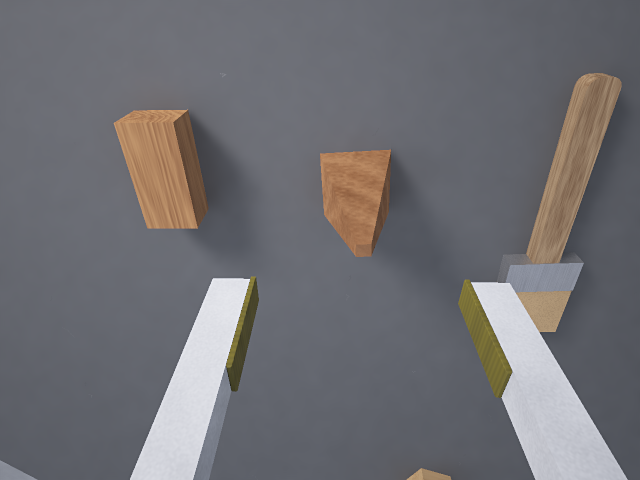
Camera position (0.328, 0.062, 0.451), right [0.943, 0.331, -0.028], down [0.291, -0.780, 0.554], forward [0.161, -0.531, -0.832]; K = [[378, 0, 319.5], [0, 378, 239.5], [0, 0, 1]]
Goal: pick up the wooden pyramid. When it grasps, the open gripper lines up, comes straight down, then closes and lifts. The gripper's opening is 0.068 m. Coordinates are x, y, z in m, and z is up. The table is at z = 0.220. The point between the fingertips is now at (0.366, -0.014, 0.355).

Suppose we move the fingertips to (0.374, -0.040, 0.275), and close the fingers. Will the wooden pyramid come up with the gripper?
Yes.
